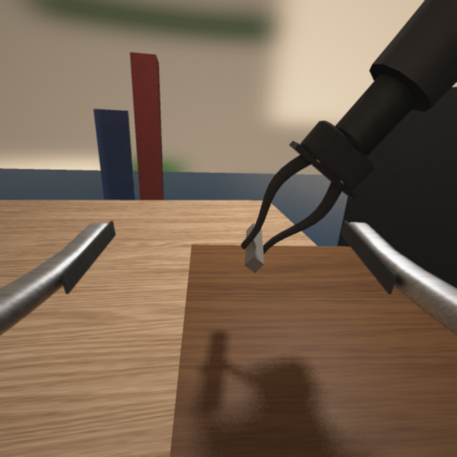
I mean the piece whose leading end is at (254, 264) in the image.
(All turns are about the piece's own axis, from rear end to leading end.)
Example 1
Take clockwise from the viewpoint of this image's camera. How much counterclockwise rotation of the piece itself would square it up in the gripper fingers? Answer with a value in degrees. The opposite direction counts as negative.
0
